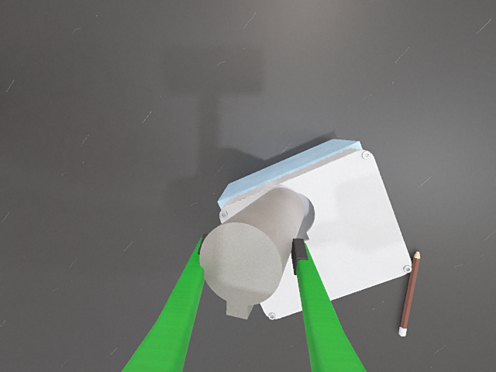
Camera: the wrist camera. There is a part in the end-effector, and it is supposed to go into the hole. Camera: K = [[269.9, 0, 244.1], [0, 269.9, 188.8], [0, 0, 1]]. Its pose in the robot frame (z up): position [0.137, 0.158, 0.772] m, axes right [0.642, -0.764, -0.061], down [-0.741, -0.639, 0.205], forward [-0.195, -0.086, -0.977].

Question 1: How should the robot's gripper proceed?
Swing the part's tail end 12° to the right and 8° away from the viewer, pivoting on its tip. Turn it 26° anticlockwise, as seen from its tail end. Shift the part 6.0 mm to the right and 8.5 mm away from the viewer. Then slide it straight in.
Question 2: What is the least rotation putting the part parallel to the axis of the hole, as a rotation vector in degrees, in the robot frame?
[13, 6, 0]
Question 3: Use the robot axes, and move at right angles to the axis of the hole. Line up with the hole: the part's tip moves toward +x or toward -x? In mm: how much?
0.6 mm +x
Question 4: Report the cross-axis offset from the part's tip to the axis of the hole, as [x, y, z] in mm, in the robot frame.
[0.6, -10.4, 0.0]
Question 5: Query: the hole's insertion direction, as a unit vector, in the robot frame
[0.00, 0.00, -1.00]
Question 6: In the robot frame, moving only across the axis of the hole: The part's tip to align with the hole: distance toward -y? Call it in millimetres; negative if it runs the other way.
10.4
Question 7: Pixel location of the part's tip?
(281, 210)
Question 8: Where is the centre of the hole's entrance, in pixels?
(290, 215)
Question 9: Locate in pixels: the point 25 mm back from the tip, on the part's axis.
(275, 217)
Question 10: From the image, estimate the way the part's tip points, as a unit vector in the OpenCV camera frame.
[0.29, -0.14, 0.95]
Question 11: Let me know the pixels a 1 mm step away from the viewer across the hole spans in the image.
1.1
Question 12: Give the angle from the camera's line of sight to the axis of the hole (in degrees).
18
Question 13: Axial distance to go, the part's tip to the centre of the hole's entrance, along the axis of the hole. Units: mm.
Unclear from this far: probably 0 to 9 mm. A closer look would help.
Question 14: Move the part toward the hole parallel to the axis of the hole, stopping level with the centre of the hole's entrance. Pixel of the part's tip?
(280, 208)
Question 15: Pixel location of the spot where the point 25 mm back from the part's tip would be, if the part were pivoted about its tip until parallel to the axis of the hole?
(283, 219)
